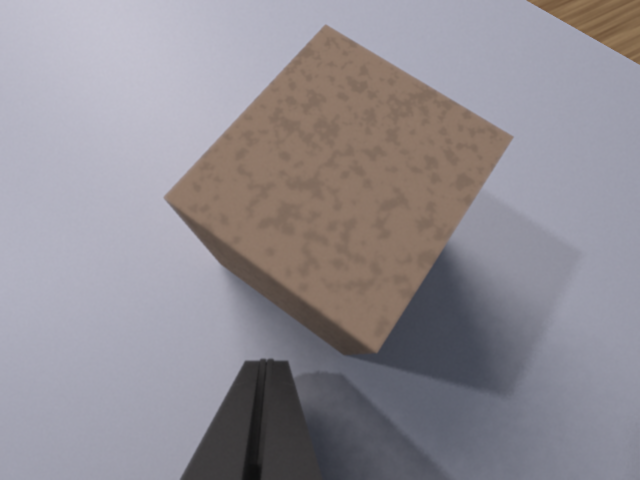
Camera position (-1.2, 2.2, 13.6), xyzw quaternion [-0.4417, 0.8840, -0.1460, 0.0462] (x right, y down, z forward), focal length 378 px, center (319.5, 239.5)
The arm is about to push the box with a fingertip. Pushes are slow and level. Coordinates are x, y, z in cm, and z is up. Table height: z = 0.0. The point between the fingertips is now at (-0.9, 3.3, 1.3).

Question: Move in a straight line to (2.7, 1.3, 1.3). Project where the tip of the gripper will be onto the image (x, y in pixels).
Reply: (252, 244)

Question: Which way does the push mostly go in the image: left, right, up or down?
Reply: up

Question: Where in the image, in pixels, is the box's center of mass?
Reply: (335, 214)

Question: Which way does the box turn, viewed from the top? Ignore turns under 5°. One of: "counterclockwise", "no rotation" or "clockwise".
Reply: clockwise

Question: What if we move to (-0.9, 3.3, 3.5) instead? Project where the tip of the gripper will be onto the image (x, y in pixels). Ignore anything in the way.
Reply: (260, 377)
